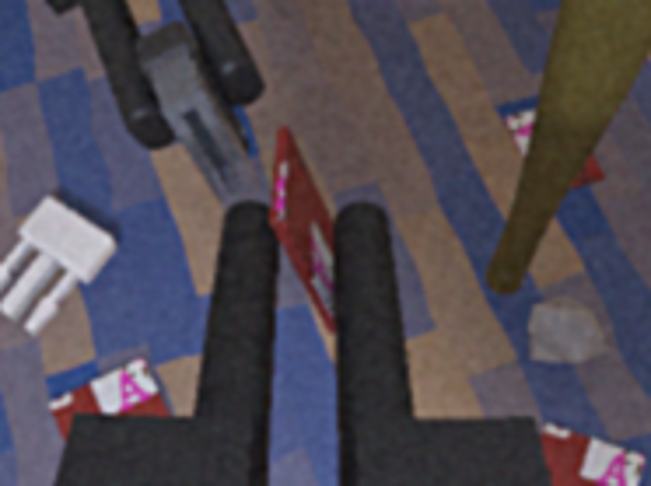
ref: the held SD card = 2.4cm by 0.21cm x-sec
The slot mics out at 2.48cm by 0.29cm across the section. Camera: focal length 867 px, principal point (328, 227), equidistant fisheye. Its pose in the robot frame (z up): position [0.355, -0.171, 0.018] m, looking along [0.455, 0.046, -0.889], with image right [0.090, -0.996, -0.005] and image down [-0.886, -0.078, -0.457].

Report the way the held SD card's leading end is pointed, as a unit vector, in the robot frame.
[0.86, 0.10, -0.50]
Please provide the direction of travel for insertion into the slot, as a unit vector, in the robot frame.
[0.87, 0.39, -0.30]
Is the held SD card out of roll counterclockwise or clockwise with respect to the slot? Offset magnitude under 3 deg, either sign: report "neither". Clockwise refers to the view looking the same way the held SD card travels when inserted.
neither
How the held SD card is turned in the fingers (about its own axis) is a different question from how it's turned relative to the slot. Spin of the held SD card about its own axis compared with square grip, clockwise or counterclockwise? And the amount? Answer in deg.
Counterclockwise, 23 deg
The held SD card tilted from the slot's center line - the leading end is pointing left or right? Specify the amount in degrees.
Right, 13 deg
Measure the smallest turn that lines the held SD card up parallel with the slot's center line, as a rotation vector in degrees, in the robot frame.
[10, -11, 15]
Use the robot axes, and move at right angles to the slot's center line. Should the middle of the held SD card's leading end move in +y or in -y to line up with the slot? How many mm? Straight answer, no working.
+y, 13.7 mm
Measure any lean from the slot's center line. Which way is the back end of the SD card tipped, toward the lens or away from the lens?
Toward the lens
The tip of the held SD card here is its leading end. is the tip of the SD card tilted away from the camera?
yes
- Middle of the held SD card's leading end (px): (307, 179)
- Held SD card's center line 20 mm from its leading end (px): (307, 237)
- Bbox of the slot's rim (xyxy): [181, 107, 244, 196]
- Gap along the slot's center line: 14.1 mm
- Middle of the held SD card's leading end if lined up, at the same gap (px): (230, 200)
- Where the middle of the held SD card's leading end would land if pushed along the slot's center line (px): (286, 135)
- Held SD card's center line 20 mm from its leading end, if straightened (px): (342, 252)
